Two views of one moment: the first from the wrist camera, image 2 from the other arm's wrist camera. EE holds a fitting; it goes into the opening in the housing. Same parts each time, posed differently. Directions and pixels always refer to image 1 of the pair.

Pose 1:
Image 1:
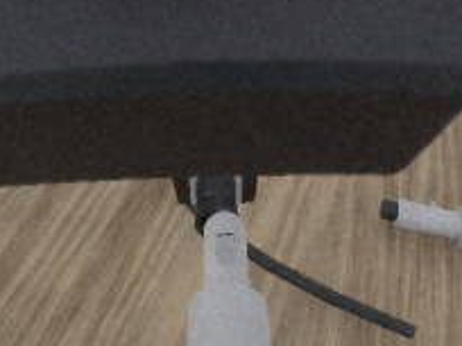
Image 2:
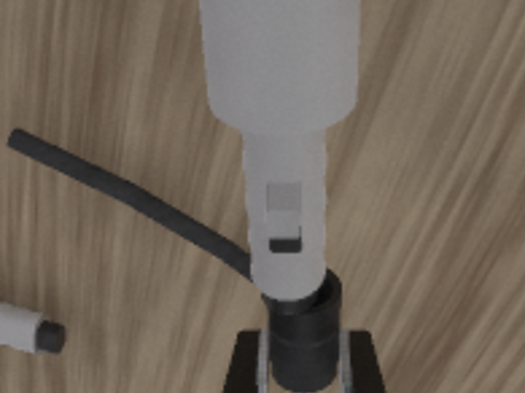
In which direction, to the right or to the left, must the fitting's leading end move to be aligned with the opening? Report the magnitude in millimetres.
2.7 mm left
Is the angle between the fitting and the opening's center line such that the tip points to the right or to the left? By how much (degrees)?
0°
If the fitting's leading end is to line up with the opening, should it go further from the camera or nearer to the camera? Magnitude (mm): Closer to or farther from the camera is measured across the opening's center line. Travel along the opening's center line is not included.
3.1 mm further
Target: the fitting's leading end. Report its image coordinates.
(224, 218)
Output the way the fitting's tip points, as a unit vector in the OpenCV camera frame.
[-0.03, -0.70, 0.72]

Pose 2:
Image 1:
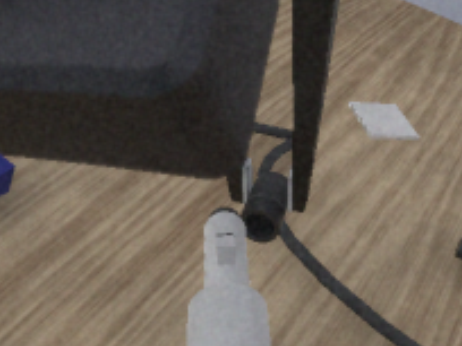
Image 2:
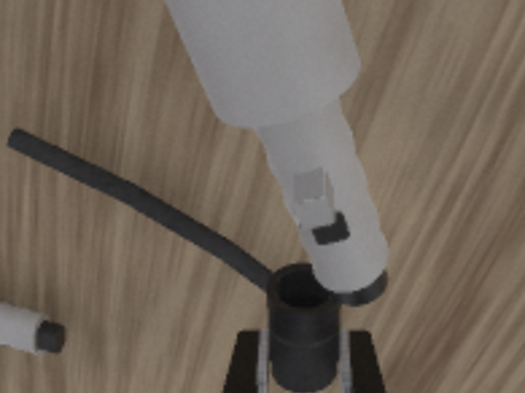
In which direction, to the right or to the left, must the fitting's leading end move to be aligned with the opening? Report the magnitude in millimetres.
11.2 mm right
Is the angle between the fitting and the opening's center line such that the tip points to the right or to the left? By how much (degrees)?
16° left
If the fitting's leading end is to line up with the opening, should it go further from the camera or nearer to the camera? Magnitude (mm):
2.8 mm further
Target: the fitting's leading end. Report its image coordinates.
(224, 218)
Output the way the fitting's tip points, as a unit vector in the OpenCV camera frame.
[-0.03, -0.70, 0.72]
